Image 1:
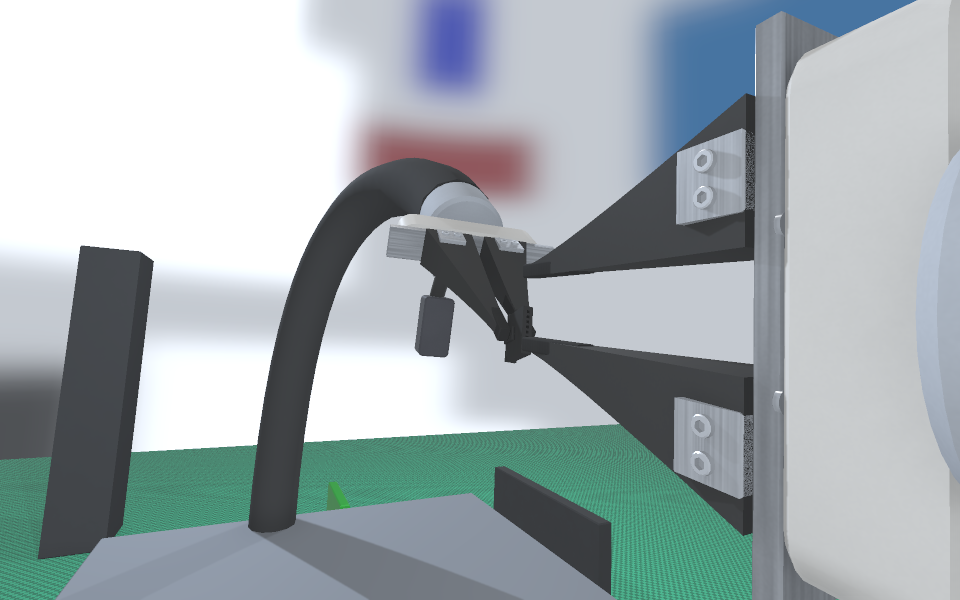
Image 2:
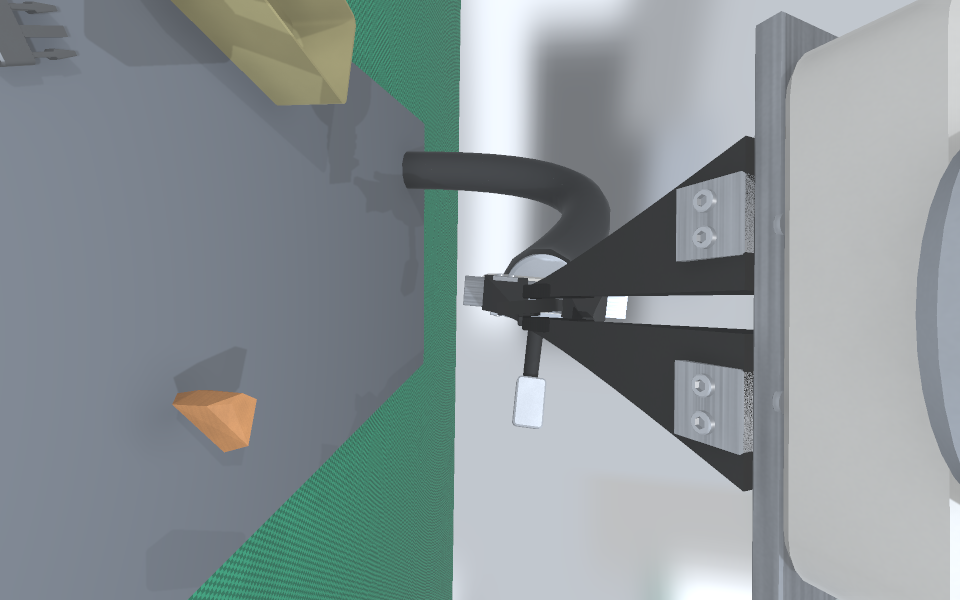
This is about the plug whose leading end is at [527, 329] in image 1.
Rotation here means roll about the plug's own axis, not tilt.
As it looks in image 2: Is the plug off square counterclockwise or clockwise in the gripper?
counterclockwise

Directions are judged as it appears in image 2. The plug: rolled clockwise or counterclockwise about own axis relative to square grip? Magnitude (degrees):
5 degrees counterclockwise

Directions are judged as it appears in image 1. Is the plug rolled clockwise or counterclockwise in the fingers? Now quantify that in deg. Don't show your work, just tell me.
5 degrees clockwise

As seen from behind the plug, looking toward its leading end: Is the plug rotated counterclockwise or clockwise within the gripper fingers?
counterclockwise
